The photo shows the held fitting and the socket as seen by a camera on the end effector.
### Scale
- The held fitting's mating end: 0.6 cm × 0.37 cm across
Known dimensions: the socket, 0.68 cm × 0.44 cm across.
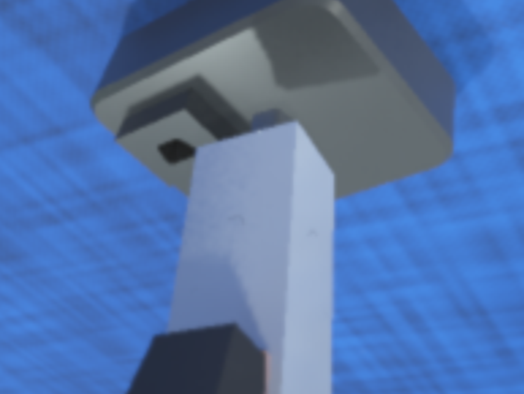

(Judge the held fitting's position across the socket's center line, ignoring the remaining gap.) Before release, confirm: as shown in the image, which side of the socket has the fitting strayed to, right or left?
Right
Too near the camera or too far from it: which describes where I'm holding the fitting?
Too near the camera.
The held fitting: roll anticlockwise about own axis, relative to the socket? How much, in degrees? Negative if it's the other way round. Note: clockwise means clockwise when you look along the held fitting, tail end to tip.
-12
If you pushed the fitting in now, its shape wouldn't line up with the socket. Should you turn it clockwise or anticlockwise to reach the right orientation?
Turn it anticlockwise.
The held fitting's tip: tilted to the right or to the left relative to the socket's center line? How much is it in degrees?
7° left
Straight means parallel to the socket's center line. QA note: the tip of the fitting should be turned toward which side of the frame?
Right
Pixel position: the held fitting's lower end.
(270, 118)
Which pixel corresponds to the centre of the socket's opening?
(176, 150)
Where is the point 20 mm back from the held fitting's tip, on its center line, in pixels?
(260, 239)
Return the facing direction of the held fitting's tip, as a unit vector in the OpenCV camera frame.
[0.02, -0.74, 0.67]
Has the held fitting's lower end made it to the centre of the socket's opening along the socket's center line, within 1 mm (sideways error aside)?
Yes
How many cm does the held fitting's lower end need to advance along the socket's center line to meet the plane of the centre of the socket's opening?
0.08 cm
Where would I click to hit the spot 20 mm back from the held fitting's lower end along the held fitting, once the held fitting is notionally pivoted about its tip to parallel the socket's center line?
(240, 235)
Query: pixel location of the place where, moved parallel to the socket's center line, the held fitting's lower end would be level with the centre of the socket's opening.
(271, 114)
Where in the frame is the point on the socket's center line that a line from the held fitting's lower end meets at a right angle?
(175, 154)
